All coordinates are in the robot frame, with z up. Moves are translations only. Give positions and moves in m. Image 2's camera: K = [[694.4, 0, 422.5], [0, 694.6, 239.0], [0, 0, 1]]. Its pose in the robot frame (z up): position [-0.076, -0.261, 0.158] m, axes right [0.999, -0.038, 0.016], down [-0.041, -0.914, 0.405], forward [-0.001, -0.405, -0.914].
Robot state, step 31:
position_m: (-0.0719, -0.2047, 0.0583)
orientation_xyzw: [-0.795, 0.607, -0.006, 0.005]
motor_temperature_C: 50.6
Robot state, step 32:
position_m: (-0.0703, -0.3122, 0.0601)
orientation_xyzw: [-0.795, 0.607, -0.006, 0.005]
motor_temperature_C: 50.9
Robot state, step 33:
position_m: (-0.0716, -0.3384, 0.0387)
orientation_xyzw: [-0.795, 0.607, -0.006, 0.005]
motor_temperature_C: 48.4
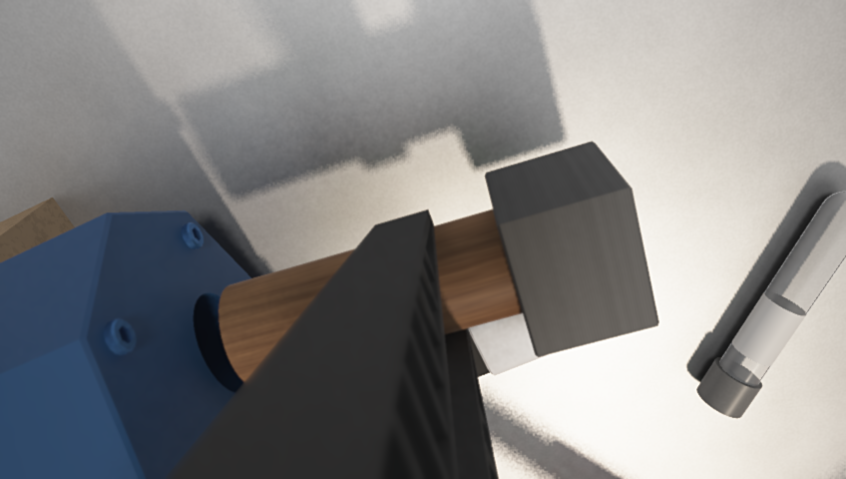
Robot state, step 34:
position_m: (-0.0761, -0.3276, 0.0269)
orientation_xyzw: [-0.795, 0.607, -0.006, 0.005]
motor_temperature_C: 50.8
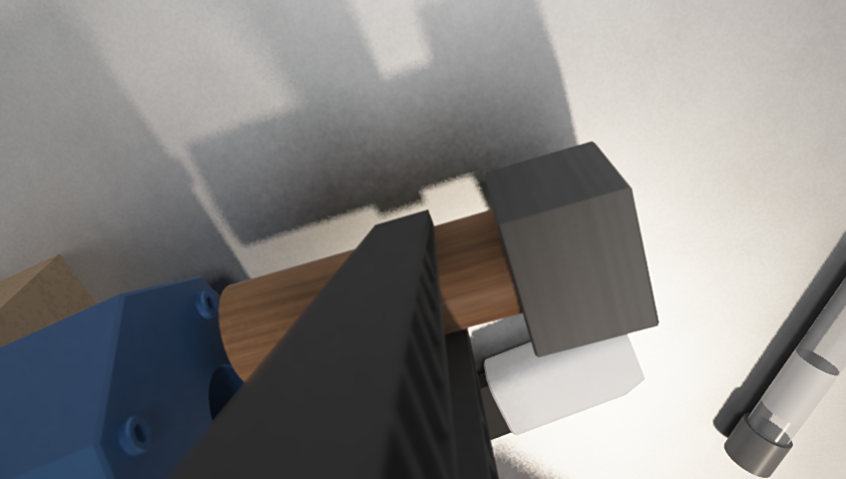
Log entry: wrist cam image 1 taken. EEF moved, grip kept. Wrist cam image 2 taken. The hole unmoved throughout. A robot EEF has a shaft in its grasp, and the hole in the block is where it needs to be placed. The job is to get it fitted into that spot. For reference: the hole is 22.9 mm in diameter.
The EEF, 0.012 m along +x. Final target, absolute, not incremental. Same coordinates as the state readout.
(-0.0641, -0.3276, 0.0269)
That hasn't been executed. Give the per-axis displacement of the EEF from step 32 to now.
(-0.0058, -0.0154, -0.0332)
